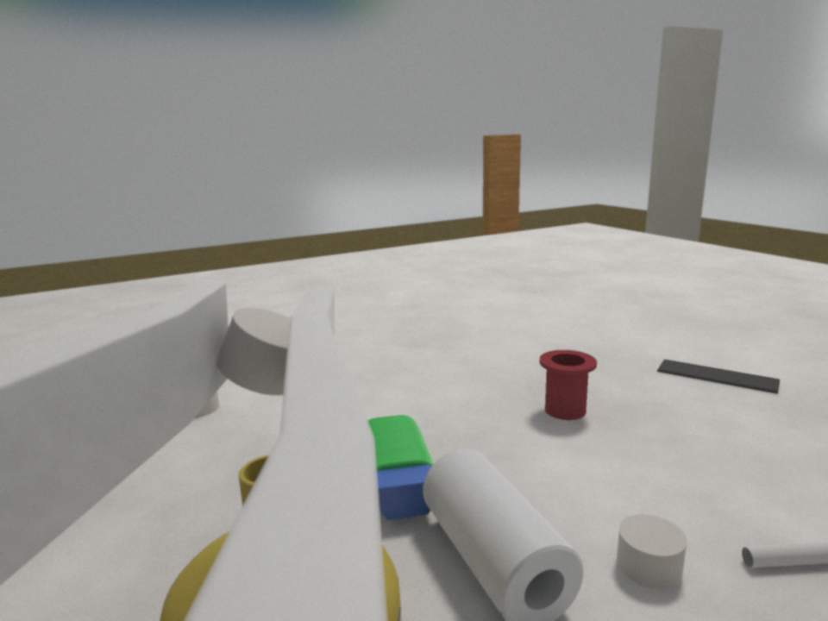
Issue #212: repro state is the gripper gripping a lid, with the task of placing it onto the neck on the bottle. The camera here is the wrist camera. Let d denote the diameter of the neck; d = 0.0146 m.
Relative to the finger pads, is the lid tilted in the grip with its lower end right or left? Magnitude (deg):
left, 22°
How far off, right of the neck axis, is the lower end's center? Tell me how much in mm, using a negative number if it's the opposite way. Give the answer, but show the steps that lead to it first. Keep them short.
Lower end at (258, 373), neck at (268, 469)
Gap along the axis ≈ 26.8 mm
Pushed straight on, it lands at (269, 472)
Its miss has a component of 1.2 px right
Scale that way ≈ 4.17 px/mm
Offset = 1.2 / 4.17 = 0.3 mm
Answer: 0.3
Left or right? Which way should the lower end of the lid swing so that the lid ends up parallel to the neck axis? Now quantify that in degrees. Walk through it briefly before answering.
Lower end at (258, 373)
10 mm back along its center line: (272, 336)
If it were straight, that would be at (253, 333)
The difference has a component of 18.6 px right
At about 4.49 px/mm, that's 18.6 / 4.49 = 4.1 mm
Its back end leans asin(4.1 / 10) = 24° that way, so its lower end points left
Answer: right, 24°
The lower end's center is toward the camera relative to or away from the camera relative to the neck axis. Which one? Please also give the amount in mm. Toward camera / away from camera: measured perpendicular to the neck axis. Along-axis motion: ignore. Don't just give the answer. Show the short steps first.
Lower end at (258, 373), neck at (268, 469)
Gap along the axis ≈ 26.8 mm
Pushed straight on, it lands at (269, 472)
Its miss has a component of 3.9 px toward the camera
Scale that way ≈ 2.13 px/mm
Offset = 3.9 / 2.13 = 1.8 mm
Answer: toward, 1.8 mm
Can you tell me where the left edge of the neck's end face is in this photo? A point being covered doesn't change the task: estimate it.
(238, 474)
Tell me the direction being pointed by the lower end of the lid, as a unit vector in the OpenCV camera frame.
[-0.40, 0.88, 0.25]
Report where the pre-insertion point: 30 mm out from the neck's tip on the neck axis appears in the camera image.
(255, 358)
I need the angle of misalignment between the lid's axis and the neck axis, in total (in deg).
25°
